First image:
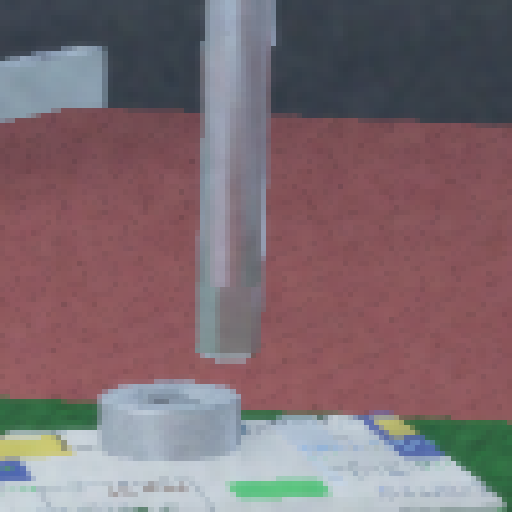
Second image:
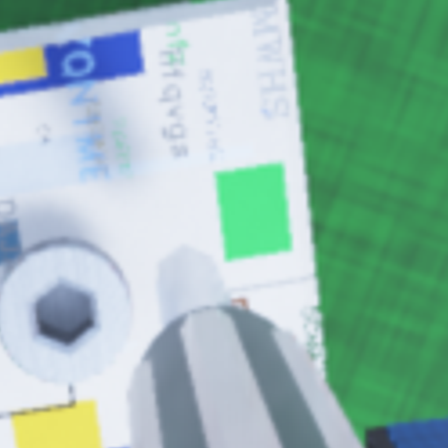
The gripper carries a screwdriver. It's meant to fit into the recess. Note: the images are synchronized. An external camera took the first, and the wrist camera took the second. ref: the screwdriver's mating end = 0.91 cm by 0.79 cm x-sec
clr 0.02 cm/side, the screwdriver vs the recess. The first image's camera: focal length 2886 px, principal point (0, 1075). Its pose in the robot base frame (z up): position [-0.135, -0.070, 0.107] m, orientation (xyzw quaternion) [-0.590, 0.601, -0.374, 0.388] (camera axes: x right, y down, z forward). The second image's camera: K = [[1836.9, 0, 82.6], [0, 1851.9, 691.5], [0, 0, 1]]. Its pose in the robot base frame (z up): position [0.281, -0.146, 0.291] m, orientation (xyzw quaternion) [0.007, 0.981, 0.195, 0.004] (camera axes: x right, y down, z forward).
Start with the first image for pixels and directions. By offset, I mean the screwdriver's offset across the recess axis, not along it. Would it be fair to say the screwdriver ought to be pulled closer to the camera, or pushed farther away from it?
pushed
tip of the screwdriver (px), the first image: (228, 355)
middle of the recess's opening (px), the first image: (169, 395)
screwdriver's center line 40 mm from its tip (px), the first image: (237, 49)
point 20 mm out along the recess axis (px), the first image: (169, 254)
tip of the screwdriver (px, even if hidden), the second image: (185, 275)
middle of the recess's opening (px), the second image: (63, 316)
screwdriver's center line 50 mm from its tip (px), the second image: (205, 341)
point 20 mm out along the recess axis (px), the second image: (61, 344)
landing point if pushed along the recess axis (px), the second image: (183, 265)
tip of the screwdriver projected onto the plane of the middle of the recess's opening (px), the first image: (227, 420)
